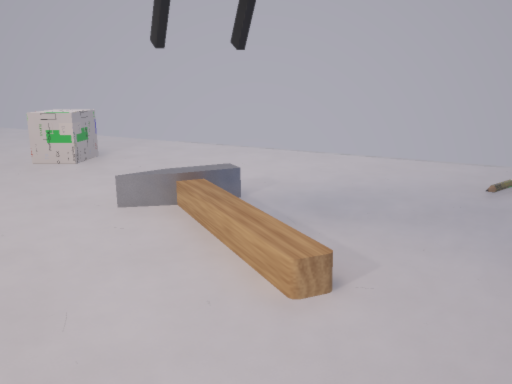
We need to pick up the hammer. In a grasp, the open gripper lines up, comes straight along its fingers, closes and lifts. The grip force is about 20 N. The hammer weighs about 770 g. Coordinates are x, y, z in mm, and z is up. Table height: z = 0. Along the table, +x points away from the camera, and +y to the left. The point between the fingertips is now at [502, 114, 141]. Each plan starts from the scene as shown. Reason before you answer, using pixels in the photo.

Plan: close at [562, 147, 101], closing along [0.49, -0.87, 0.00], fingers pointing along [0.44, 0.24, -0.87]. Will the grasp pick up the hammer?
Open fingertips: [139, 98] and [201, 97]
Their height above the table: 101 mm
Way in: clear.
Between the pads: nothing. They close 77 mm short of it.
Answer: No

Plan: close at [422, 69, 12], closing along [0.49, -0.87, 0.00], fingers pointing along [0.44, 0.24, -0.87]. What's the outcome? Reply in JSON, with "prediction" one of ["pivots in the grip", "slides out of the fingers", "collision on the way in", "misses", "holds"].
Open fingertips: [220, 247] and [297, 233]
Their height above the table: 12 mm
Way in: clear.
The fingers overlap it by 16 mm from their tips.
Width at the pads: 28 mm
Once gripped, the pads press on it about 5° from head-on.
Weight: about 770 g
Center of mass: [194, 187]
That's more twist than the pads can resist.
Answer: {"prediction": "pivots in the grip"}

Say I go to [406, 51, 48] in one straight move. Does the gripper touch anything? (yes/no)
Path of the gripper's tip: [198, 45] to [290, 192]
Height above the table: 141 mm to 48 mm
Nothing is in the way.
Answer: no

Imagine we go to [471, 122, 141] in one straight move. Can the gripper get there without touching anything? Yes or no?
Path of the gripper's tip: [198, 45] to [182, 42]
Height above the table: 141 mm to 141 mm
Nothing is in the way.
Answer: Yes
